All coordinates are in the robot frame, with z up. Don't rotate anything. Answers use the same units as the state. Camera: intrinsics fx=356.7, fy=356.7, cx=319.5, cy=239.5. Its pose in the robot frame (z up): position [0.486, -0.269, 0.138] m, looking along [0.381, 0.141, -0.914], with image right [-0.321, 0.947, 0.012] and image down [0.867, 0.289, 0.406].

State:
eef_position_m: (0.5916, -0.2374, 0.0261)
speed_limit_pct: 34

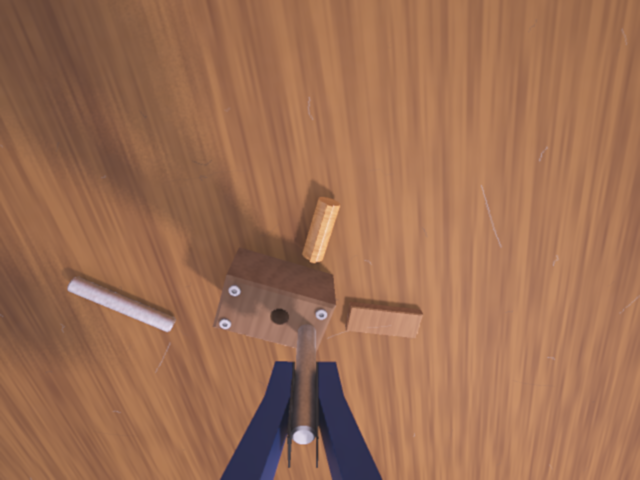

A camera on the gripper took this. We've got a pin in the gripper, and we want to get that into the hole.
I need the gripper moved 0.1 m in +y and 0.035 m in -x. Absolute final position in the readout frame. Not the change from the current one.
(0.5566, -0.1374, 0.0261)
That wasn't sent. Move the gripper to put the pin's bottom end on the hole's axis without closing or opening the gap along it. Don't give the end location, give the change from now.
(-0.0034, -0.0146, 0.0000)
